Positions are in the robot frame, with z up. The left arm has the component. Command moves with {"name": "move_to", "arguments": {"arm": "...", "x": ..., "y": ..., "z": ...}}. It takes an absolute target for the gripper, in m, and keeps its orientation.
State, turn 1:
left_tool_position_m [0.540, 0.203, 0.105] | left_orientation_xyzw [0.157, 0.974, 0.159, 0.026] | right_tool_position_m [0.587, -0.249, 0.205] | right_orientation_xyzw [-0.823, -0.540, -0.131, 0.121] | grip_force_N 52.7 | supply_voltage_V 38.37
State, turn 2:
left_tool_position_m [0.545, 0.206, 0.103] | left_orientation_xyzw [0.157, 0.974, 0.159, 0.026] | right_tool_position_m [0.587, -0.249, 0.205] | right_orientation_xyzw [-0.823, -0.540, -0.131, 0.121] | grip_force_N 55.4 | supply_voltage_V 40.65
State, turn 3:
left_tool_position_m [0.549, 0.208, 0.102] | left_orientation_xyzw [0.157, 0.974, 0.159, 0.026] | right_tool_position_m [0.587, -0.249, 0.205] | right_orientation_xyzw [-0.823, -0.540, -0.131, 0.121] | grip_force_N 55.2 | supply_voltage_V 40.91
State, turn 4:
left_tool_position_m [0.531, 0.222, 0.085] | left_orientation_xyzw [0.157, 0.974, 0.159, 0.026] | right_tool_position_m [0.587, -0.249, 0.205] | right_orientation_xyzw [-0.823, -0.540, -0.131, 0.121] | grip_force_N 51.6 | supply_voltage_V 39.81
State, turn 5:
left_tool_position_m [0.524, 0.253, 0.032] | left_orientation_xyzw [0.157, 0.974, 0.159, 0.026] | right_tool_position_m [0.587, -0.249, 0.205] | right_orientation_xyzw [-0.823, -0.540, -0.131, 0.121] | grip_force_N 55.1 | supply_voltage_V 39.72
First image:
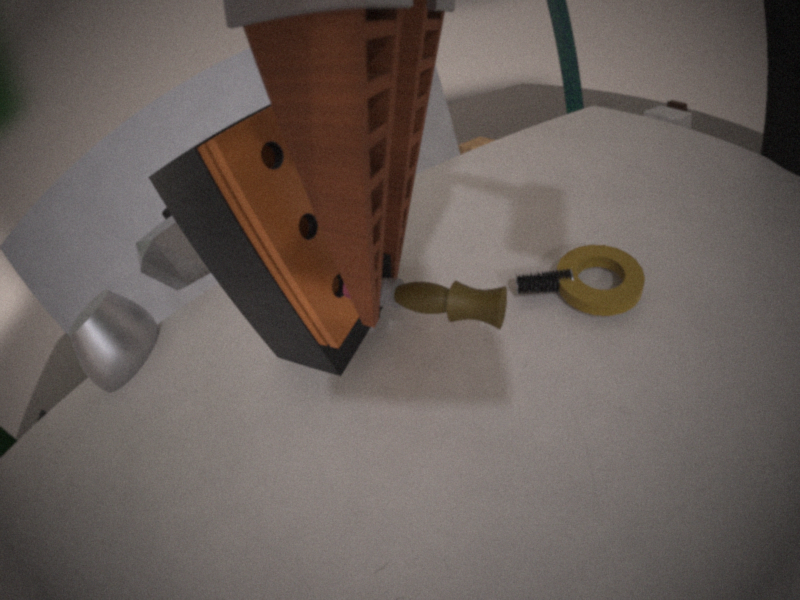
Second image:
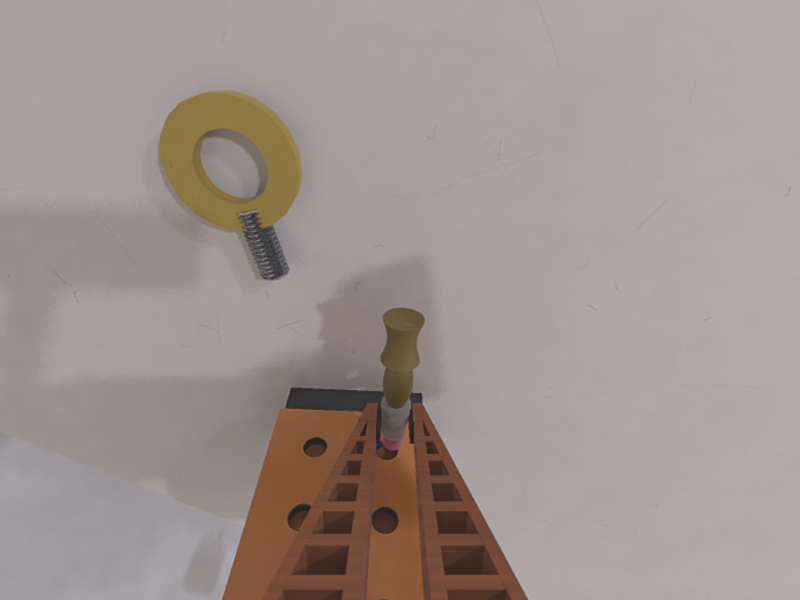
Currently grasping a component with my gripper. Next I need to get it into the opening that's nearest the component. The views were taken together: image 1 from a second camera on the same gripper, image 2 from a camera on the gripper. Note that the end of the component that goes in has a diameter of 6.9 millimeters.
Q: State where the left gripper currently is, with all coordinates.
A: [0.524, 0.253, 0.032]
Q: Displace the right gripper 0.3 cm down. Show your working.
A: Now at [0.587, -0.249, 0.205]
Move by [0.000, 0.000, -0.003]
x: 0.587 + 0.000 = 0.587
y: -0.249 + 0.000 = -0.249
z: 0.205 - 0.003 = 0.202
Final answer: {"name": "move_to", "arguments": {"arm": "right", "x": 0.587, "y": -0.249, "z": 0.202}}
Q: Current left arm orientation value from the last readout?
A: [0.157, 0.974, 0.159, 0.026]
